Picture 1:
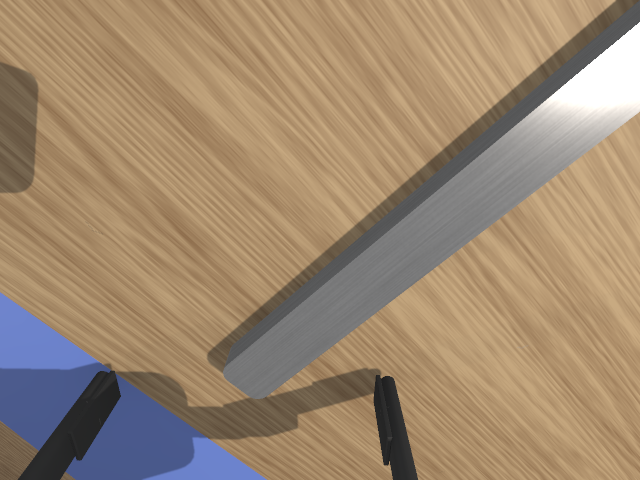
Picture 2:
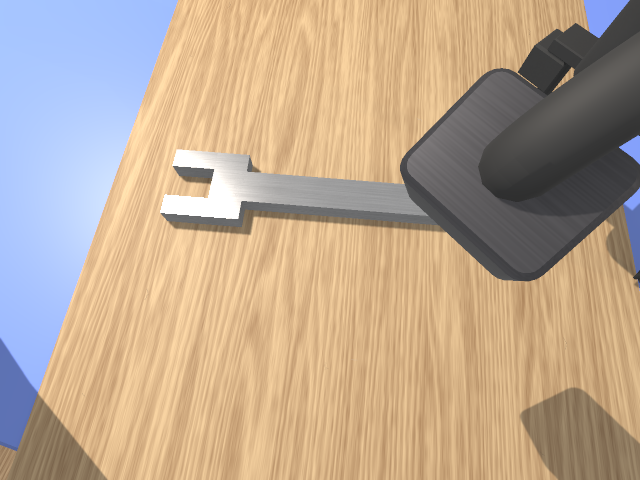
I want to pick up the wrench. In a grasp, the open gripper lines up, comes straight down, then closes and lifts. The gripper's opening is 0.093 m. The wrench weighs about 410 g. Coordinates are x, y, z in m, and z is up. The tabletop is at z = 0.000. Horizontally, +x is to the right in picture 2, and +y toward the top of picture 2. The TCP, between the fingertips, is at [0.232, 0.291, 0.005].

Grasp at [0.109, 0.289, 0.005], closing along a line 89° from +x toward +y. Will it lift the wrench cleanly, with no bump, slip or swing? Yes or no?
Yes
